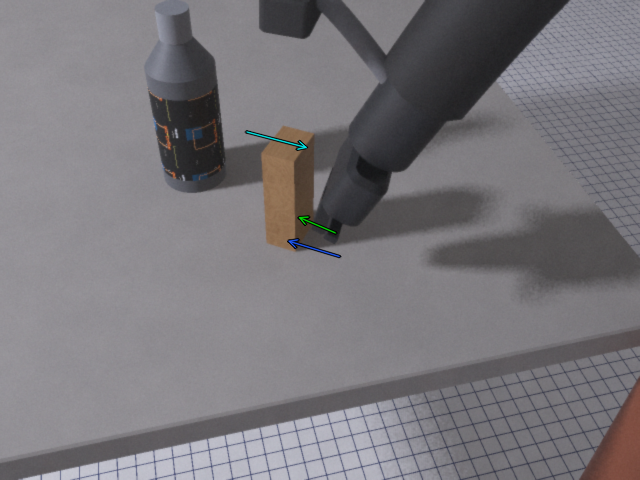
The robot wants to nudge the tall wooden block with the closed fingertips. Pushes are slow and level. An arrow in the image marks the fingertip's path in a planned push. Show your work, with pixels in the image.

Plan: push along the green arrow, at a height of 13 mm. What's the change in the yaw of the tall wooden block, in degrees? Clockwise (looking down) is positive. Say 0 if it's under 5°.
Center of mass: [289, 190]
Path: [335, 232] to [299, 217]
Looking along the push, its line passes 10 mm right of the center of mass.
Pushing on the right turns it counterclockwise.
Answer: -16
